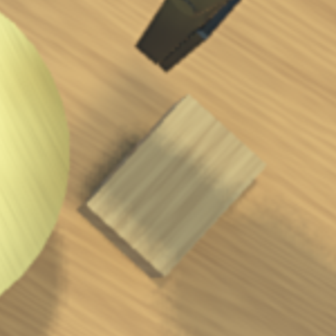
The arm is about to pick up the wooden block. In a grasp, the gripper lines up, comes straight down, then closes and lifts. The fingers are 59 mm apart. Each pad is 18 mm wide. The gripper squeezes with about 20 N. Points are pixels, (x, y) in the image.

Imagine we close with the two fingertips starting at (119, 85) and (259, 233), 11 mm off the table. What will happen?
It's held firmly, and lifts cleanly.
